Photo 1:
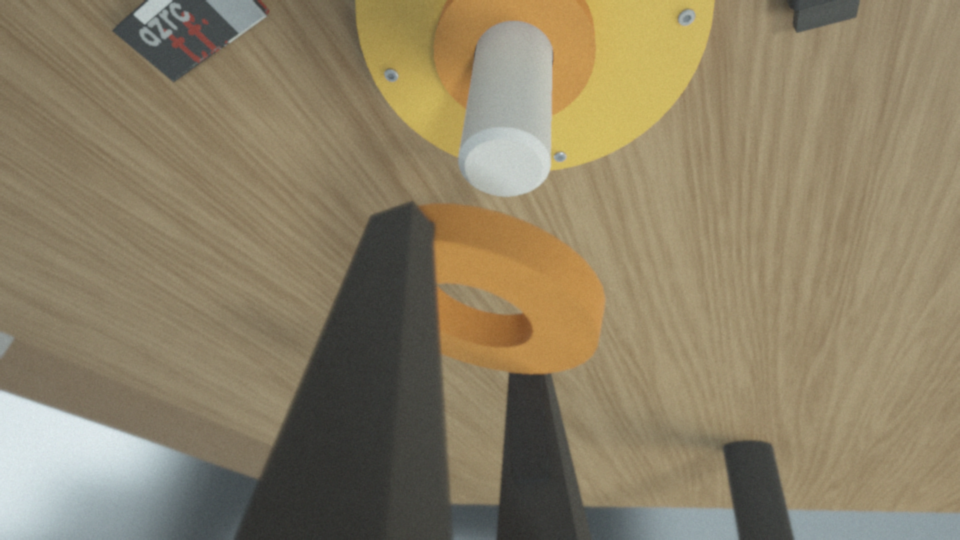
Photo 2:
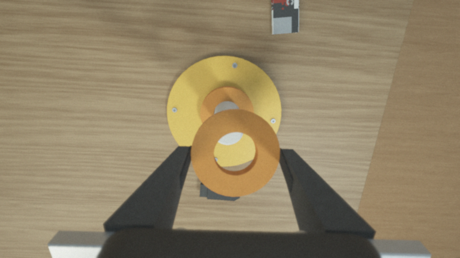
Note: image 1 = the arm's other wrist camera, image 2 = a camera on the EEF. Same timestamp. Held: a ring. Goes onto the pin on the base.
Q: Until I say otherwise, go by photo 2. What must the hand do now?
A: Tilt the ring's rear end 4° to the left and 10° away from the viewer, pivoting on its leading end. Shift the ring 3.8 mm to the left. Then push it straight on.
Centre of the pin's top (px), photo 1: (503, 169)
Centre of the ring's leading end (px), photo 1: (484, 283)
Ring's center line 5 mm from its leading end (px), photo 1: (477, 303)
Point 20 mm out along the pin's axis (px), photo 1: (498, 228)
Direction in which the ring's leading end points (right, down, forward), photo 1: [0.28, -0.81, 0.52]
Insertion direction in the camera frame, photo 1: [0.09, -0.82, 0.56]
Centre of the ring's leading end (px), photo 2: (234, 150)
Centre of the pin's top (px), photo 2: (227, 130)
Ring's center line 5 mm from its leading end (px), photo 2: (235, 152)
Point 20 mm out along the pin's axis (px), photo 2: (228, 140)
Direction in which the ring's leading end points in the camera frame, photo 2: [-0.07, -0.13, 0.99]
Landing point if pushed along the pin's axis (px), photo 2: (232, 130)
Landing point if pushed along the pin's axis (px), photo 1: (496, 159)

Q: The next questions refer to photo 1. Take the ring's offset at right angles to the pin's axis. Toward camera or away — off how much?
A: 3.2 mm toward the camera.

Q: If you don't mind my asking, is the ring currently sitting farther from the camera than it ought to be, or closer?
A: closer
